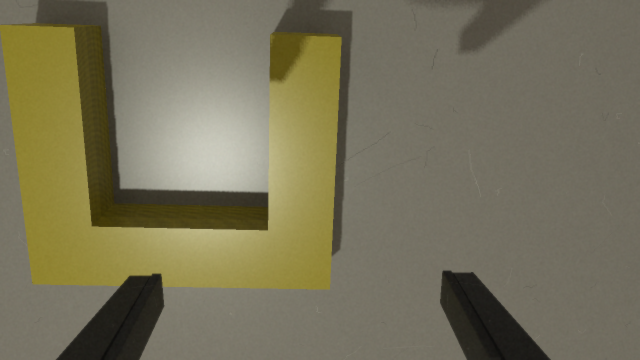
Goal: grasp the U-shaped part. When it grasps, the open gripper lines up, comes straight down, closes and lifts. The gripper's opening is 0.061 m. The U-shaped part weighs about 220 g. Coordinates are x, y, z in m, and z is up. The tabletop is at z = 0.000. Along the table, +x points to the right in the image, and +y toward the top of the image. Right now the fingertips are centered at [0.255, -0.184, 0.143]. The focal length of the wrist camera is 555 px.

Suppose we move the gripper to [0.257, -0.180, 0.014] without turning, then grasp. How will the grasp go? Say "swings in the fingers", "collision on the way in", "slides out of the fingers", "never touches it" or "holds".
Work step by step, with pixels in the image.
Open fingertips: [236, 140] and [374, 139]
Their height above the table: 0.014 m
Way in: clear.
The fingers overlap it by 0.016 m from their tips.
Width at the pads: 0.027 m
Once gripped, the pads press on it head-on.
Weight: about 220 g
Center of mass: [186, 181], 0.056 m horizontally from the middle of where it's gripped
The pads can hold that.
Answer: holds
